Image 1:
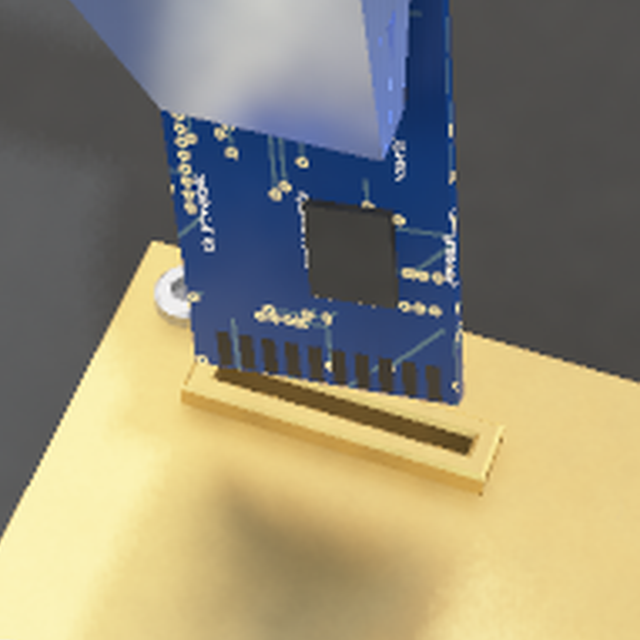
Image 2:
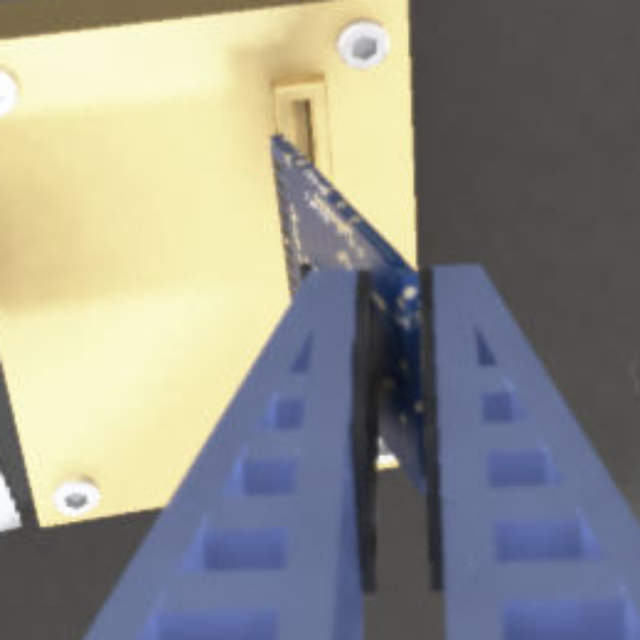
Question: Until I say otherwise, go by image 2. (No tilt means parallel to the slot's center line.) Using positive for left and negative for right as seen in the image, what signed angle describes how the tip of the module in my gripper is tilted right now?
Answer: 12°

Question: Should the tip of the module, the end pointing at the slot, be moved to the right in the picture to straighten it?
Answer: Yes

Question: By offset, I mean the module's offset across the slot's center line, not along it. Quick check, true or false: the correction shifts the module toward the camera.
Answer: False

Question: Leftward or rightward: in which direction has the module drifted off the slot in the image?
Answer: Leftward

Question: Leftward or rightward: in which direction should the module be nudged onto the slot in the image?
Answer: Rightward

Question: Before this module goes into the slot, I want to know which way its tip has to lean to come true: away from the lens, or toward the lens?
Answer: Toward the lens

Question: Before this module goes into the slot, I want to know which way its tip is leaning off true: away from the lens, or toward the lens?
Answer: Away from the lens

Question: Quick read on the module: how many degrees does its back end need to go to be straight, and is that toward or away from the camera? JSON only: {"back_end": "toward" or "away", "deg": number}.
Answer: {"back_end": "away", "deg": 9}
